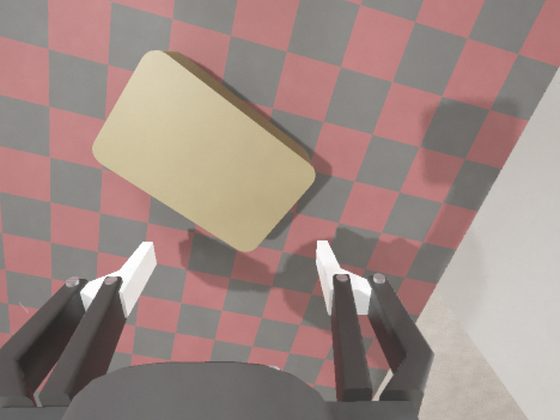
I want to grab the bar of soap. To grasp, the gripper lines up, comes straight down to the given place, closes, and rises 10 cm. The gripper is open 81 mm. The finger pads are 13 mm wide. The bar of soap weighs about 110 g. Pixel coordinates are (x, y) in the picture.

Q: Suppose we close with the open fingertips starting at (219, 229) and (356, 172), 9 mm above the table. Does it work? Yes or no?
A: No
